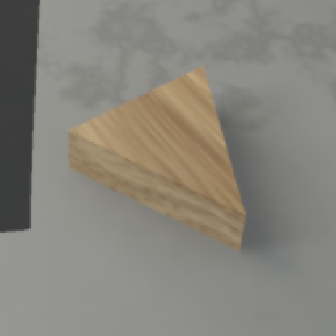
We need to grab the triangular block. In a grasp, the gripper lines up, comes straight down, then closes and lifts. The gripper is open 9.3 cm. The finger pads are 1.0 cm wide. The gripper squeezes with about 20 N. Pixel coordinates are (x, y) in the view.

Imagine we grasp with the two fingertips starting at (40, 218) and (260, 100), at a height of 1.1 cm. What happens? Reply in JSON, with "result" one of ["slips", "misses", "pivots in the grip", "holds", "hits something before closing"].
{"result": "holds"}
